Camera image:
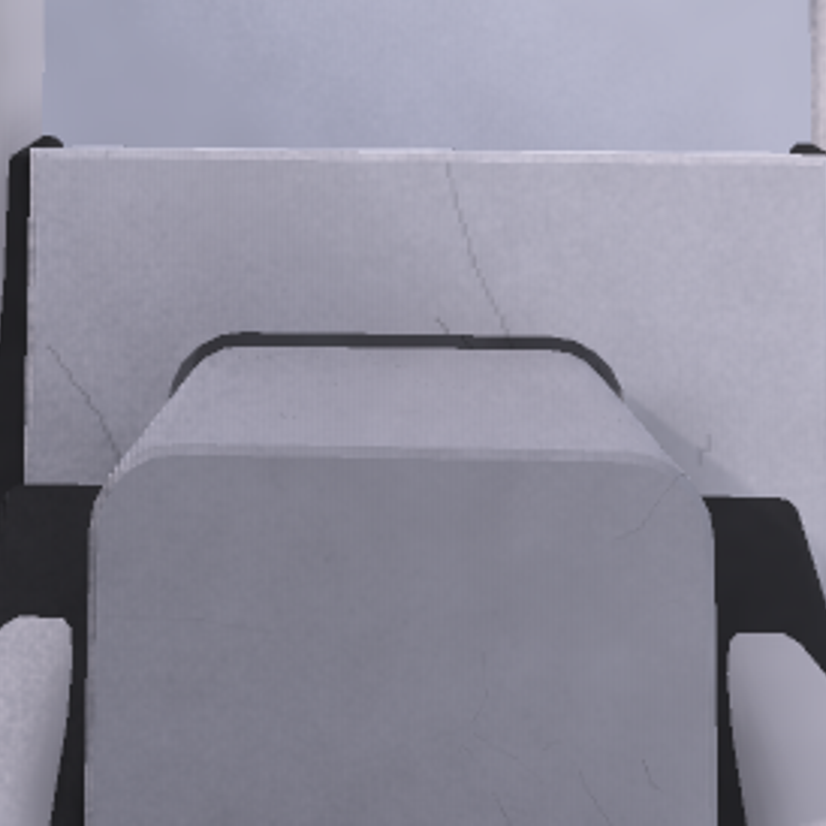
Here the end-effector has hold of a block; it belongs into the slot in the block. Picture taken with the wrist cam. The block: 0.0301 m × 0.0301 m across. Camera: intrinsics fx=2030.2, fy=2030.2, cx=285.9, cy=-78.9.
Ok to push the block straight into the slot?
Yes. It's lined up and straight, so push it straight in.
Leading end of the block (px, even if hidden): [395, 567]
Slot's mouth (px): [395, 568]
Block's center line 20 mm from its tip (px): [396, 639]
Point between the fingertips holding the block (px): [397, 579]
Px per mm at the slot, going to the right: 14.4
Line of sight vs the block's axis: 12°
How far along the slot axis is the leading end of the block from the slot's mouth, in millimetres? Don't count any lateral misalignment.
Hard to tell when looking along the axis: about 0 to 5 mm. A look from the side would settle it.
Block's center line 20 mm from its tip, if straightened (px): [394, 637]
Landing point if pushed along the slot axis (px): [395, 566]
